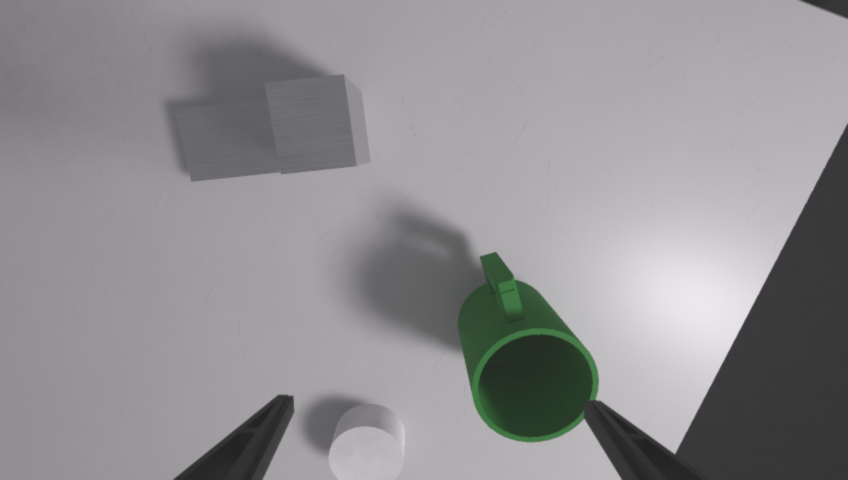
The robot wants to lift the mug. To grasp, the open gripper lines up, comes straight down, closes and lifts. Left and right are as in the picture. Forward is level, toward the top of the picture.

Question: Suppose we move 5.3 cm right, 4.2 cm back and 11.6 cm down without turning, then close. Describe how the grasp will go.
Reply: It's held firmly, and lifts cleanly.

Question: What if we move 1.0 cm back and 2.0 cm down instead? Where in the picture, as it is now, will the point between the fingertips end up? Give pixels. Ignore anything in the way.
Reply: (437, 396)

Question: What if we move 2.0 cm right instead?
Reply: (500, 405)

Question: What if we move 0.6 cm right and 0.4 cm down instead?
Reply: (455, 399)

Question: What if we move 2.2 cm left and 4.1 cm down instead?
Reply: (384, 346)
